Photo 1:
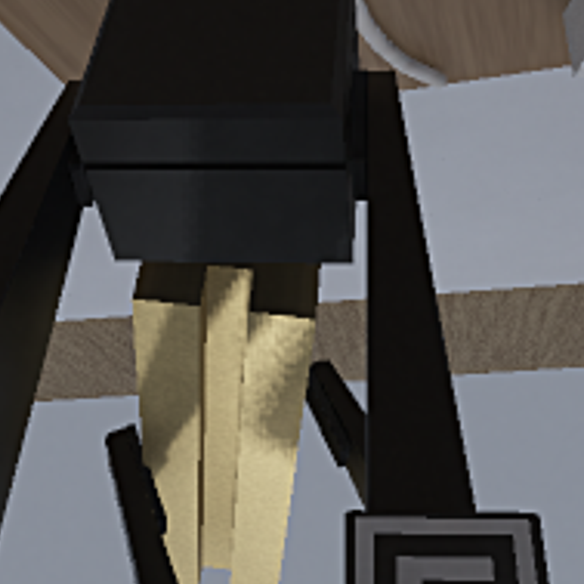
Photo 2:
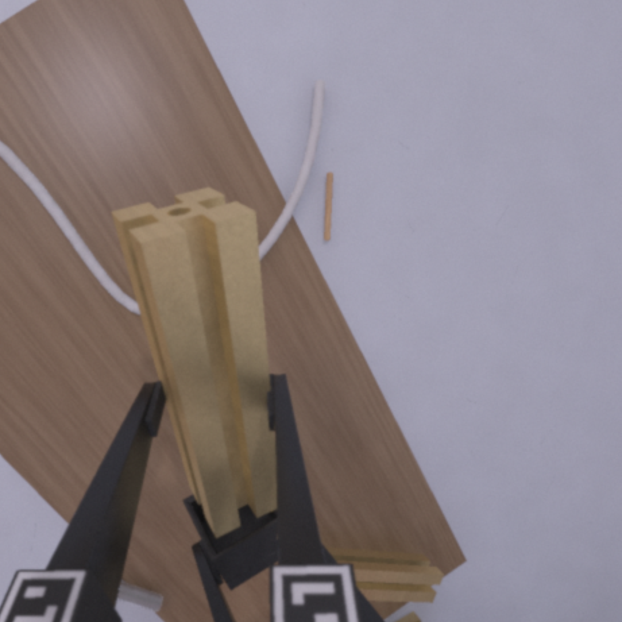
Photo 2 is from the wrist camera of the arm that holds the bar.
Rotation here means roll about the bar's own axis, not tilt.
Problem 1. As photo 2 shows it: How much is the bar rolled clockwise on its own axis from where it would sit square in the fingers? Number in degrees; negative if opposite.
-28

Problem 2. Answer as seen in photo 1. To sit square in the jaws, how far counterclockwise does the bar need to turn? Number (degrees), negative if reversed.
+28
